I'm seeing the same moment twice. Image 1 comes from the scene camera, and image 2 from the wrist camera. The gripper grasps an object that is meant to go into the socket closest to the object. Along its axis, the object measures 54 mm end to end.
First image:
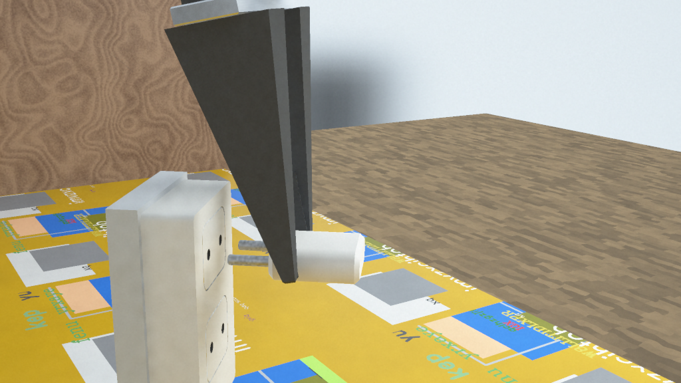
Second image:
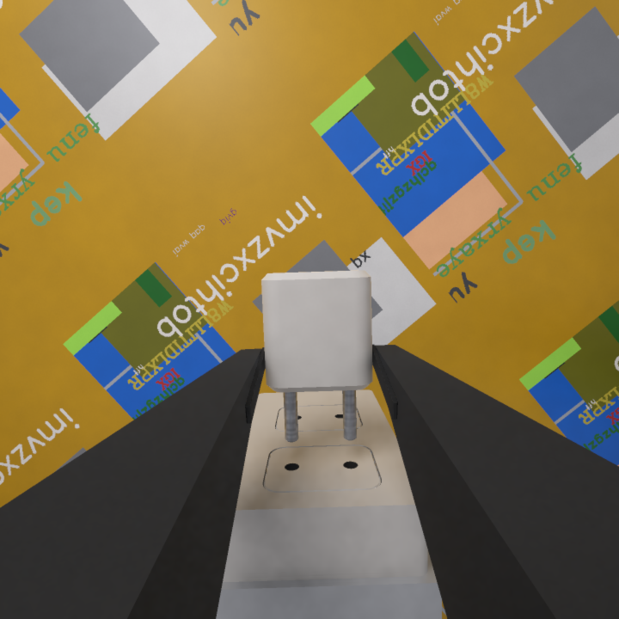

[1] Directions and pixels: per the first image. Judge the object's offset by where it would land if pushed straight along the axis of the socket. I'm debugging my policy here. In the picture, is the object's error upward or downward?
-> Downward

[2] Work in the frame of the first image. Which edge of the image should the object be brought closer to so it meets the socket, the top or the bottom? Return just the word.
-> top

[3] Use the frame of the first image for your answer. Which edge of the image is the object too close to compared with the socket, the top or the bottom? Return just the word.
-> bottom
